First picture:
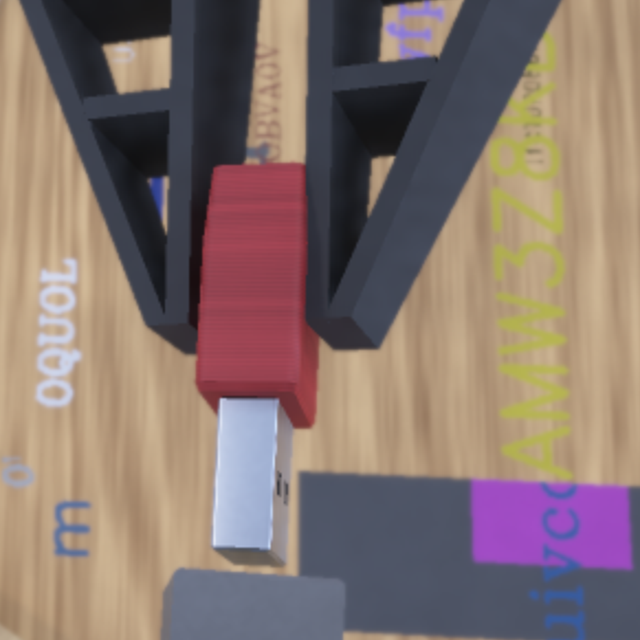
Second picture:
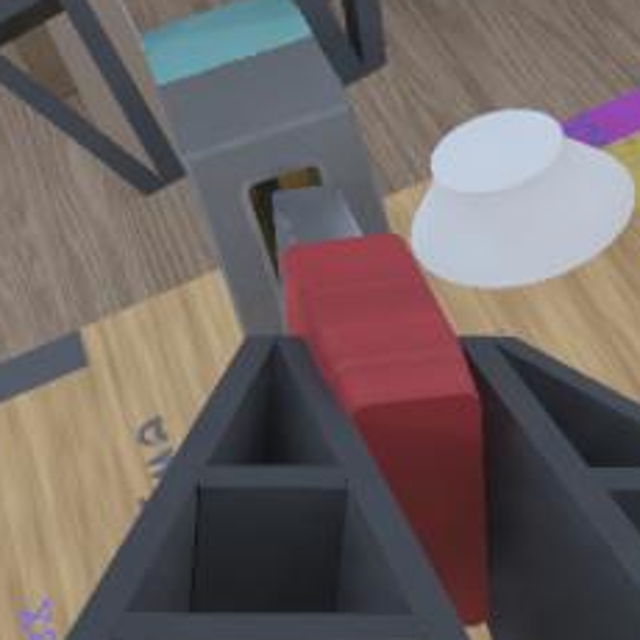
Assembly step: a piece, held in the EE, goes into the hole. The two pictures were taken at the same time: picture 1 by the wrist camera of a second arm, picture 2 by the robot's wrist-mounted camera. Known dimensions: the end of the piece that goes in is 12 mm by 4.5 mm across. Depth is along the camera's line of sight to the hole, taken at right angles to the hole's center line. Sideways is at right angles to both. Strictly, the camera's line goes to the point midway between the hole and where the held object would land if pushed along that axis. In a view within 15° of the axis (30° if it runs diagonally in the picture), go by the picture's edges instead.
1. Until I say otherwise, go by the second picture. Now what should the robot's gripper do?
Roll the piece 12 degrees anticlockwise, as seen from its rear end. Then guide it straight in.

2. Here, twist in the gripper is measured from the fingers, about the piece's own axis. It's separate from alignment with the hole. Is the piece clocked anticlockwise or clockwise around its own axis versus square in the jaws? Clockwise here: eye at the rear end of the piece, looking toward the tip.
anticlockwise
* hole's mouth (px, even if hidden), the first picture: (246, 583)
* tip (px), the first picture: (249, 558)
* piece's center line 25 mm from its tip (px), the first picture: (265, 254)
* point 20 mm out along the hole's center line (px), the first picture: (260, 337)
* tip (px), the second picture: (310, 263)
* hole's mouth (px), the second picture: (306, 250)
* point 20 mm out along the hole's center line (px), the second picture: (373, 403)
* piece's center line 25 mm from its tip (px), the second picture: (399, 467)
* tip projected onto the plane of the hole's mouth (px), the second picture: (304, 250)
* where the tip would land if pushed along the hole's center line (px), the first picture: (248, 583)
